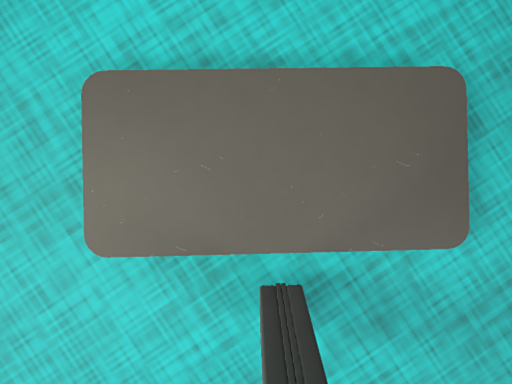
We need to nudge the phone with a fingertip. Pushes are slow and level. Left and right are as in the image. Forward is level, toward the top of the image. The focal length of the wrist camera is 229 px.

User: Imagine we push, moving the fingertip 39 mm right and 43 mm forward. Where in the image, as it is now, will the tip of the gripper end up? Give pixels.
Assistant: (376, 195)

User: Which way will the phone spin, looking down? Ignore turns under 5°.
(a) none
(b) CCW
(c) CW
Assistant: b
